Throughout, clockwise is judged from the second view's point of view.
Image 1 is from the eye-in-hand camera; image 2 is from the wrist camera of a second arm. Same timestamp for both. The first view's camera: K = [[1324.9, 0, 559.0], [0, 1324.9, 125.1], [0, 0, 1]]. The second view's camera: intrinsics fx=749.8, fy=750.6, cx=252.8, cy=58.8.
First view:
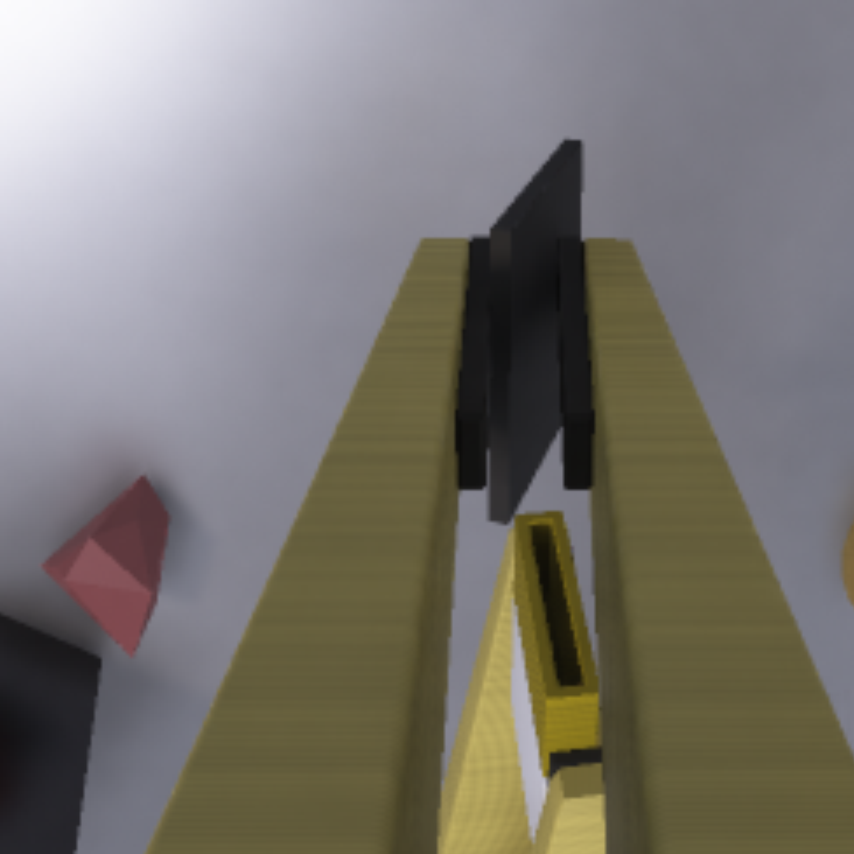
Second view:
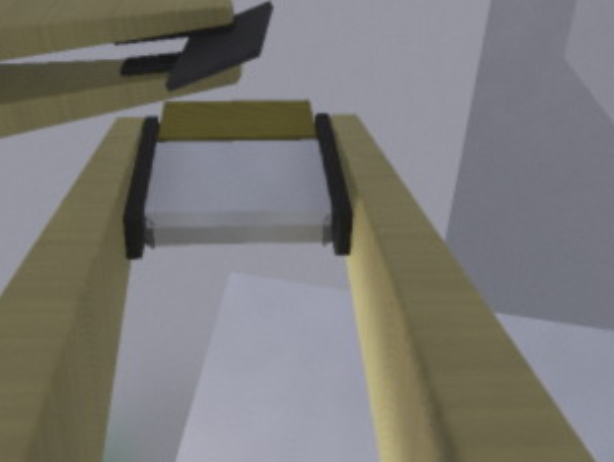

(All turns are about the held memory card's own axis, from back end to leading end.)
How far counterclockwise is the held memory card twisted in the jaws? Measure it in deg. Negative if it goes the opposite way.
18
